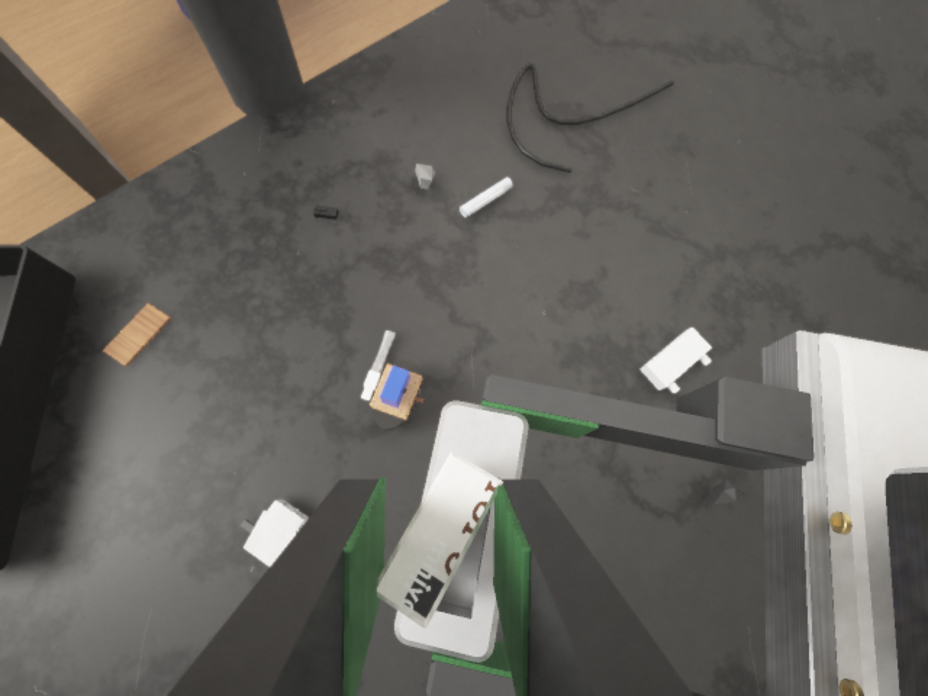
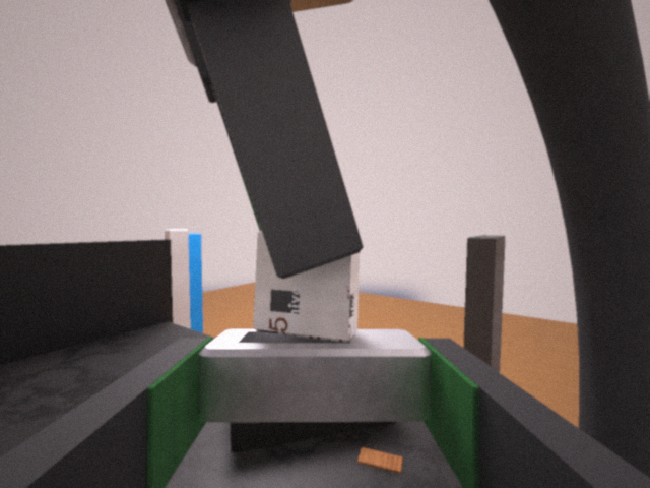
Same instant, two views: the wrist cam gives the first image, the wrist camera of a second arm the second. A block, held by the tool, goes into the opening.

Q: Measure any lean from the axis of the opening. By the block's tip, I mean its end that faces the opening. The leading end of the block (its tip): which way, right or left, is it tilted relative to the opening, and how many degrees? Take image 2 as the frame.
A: Left, 2°
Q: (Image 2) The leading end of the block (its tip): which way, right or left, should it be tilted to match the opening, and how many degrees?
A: Right, 2°
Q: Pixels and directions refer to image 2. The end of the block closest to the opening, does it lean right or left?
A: It leans left.
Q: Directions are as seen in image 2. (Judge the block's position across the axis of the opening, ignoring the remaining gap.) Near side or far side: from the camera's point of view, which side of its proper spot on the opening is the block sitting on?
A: Far side
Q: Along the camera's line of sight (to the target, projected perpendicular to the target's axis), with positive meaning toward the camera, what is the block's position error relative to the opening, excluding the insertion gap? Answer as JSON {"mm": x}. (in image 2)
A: {"mm": -2.5}
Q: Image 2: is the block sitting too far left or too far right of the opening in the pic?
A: too far right
